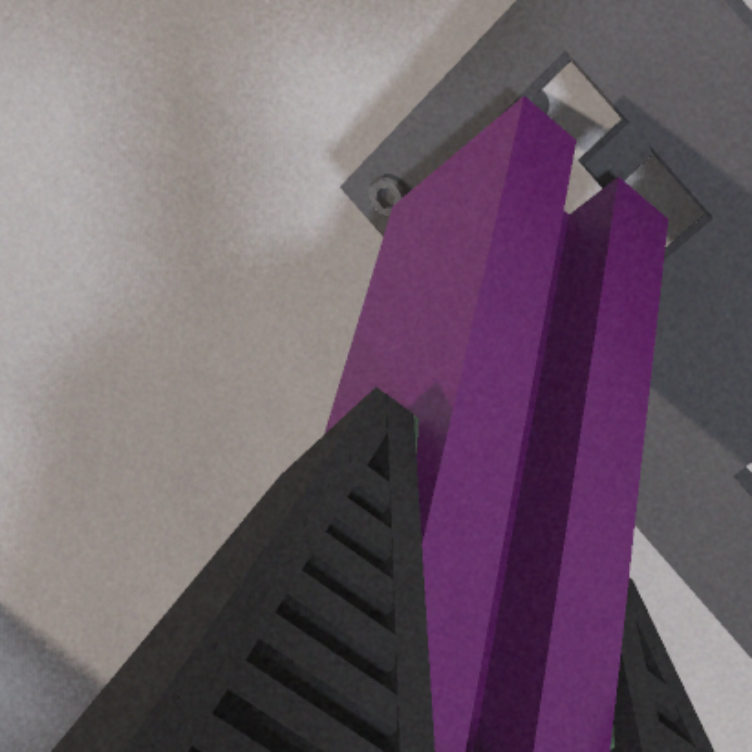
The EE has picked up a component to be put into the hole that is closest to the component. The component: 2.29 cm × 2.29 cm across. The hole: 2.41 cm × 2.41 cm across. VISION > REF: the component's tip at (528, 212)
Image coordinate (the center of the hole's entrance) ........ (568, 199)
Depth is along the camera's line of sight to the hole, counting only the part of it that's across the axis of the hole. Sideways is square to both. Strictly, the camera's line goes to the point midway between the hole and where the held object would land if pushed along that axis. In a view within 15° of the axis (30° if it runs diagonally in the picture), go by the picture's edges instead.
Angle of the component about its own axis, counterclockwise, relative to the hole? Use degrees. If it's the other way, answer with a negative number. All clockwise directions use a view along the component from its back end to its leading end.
-5
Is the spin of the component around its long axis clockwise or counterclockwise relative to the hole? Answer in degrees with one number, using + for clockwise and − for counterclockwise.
5
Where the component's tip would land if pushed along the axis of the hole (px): (559, 189)
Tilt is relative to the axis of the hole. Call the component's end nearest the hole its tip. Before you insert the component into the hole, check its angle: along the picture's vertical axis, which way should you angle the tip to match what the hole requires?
Down
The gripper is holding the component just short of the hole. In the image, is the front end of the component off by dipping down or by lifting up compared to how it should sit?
up
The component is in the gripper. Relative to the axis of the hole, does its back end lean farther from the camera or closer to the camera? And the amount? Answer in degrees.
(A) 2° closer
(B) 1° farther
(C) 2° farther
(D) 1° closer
A
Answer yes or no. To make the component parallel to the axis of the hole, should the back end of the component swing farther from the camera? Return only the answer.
Yes
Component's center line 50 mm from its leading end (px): (464, 524)
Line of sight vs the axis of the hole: 31°
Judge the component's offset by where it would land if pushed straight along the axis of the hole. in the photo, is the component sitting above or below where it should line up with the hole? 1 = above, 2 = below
1
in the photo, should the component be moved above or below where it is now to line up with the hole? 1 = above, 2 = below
2
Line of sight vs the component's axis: 38°
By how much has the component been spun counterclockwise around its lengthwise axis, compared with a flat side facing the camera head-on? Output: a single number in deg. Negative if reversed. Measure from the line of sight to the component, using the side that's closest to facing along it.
-34
